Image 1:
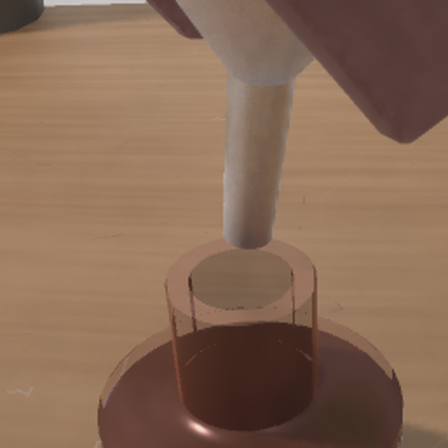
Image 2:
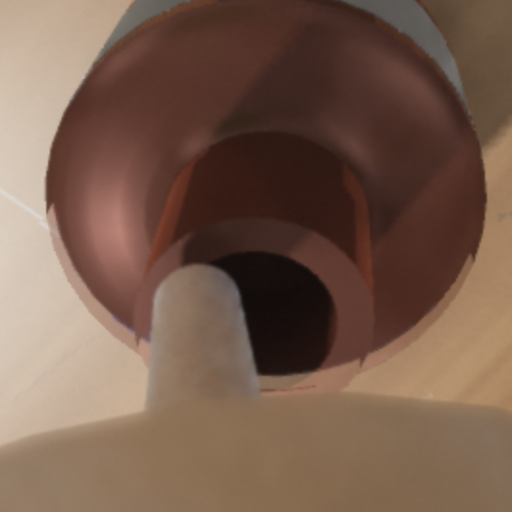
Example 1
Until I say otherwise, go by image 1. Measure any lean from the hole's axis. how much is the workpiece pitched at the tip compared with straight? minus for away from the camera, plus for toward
-5.6°
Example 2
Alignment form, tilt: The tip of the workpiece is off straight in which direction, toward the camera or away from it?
The tip is off straight by 5.6° away from the camera.
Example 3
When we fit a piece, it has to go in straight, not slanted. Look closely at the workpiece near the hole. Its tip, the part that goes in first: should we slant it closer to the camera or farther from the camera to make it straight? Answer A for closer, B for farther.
A
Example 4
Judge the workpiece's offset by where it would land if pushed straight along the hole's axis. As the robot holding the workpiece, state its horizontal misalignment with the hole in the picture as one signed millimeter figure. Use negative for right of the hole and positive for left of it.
-1 mm
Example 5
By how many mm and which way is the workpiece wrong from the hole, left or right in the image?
1 mm right
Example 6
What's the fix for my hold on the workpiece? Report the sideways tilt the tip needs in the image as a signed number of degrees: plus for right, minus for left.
7.0°
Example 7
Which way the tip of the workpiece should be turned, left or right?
It should be turned to the right.
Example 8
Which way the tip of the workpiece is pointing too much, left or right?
It points too much to the left.
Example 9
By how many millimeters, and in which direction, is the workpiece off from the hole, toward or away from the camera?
6 mm away from the camera
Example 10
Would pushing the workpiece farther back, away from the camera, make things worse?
Yes
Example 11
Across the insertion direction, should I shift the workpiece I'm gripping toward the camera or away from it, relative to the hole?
I should shift it toward the camera.
